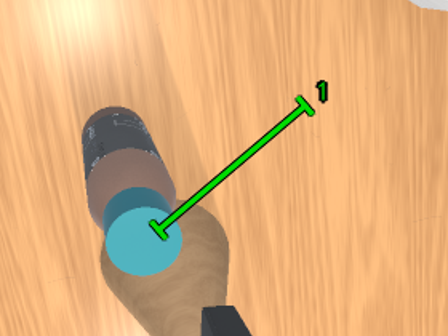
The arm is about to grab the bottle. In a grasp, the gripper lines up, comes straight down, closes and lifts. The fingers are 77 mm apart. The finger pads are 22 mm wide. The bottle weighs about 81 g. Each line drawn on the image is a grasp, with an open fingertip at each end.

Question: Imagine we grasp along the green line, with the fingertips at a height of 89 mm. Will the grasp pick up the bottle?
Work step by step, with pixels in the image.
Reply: Open fingertips: [158, 230] and [305, 105]
Way in: a finger hits the bottle at [170, 264].
Answer: No.
